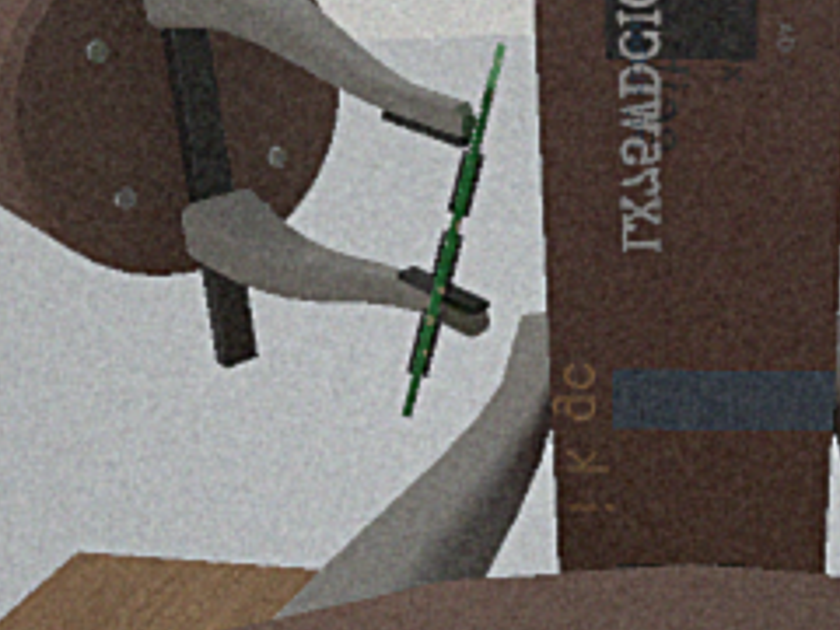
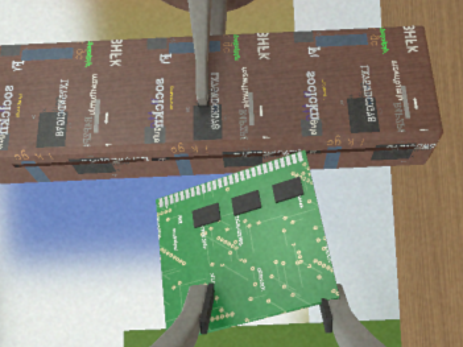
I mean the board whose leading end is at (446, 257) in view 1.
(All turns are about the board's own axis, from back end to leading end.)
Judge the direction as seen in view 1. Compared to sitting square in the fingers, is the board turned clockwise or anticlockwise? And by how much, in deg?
clockwise, 17 deg
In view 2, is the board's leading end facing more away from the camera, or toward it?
away
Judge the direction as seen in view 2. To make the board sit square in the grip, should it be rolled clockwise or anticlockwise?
clockwise
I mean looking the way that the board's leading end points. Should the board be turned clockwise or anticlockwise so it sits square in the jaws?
clockwise
